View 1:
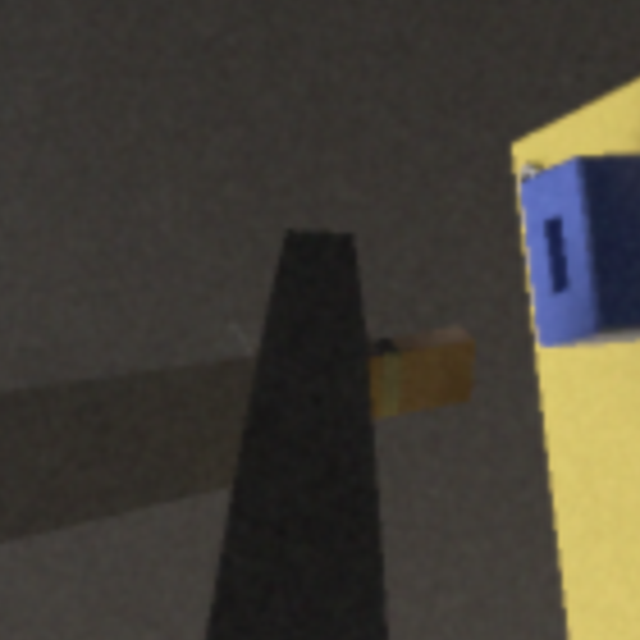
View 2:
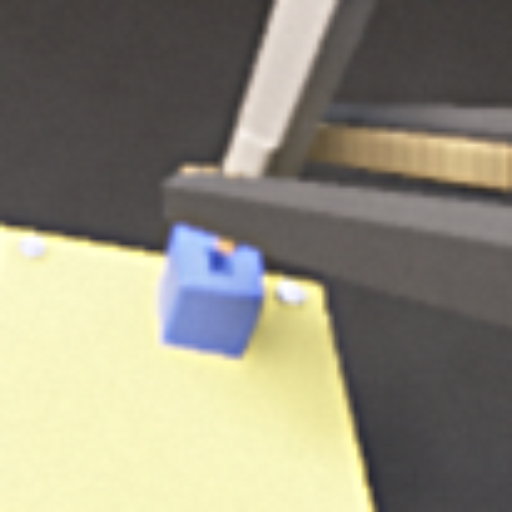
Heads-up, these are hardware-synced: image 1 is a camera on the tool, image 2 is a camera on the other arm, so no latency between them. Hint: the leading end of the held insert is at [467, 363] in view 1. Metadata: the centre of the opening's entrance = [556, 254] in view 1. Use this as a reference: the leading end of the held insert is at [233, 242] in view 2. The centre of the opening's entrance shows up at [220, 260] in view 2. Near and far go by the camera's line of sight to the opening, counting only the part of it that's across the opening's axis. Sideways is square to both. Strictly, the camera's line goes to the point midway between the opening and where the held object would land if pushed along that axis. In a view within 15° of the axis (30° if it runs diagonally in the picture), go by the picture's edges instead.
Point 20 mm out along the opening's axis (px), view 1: [339, 266]
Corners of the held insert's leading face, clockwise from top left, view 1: [462, 325], [476, 339], [471, 400], [458, 386]
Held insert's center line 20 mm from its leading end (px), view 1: [245, 402]
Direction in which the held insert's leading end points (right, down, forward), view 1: [0.92, -0.15, 0.36]
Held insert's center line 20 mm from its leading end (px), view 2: [280, 123]
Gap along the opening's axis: 9 mm
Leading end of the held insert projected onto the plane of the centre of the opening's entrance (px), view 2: [215, 294]
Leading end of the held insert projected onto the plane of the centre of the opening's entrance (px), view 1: [561, 355]

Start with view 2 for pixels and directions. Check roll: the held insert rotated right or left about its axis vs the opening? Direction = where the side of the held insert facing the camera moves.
Left

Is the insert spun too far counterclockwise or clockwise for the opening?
Clockwise

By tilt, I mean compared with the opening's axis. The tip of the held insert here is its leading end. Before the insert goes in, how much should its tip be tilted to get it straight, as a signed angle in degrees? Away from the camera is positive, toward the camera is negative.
-5.1°

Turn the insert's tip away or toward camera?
toward

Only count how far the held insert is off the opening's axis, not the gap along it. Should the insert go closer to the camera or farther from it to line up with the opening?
Farther

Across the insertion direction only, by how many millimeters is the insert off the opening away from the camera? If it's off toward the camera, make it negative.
-9 mm
